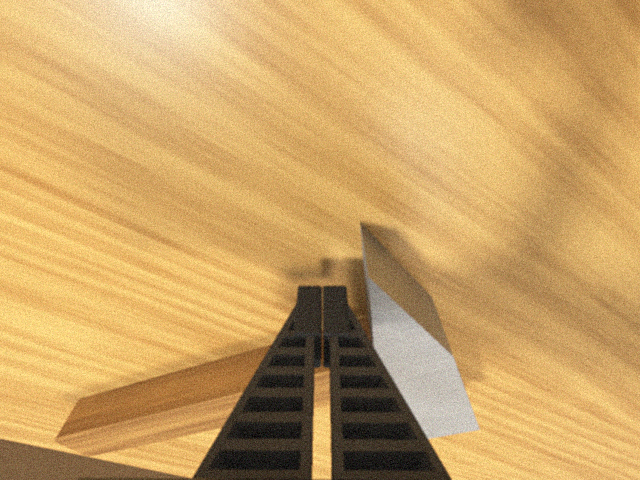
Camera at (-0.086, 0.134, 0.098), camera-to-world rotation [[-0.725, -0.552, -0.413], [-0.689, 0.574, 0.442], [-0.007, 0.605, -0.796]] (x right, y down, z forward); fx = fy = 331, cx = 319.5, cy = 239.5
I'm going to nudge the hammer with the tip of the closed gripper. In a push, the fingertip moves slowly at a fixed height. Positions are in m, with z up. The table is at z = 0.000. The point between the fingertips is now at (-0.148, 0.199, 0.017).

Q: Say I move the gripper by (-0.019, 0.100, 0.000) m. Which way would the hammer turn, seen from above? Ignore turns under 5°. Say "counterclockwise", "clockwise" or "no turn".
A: counterclockwise
